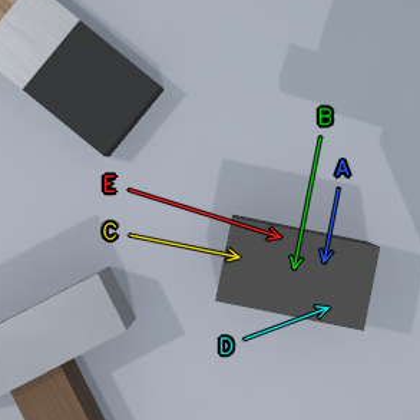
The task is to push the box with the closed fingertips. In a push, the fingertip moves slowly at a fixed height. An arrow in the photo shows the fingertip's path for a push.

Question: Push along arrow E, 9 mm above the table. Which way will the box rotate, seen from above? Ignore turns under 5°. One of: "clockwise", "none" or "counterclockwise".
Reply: clockwise
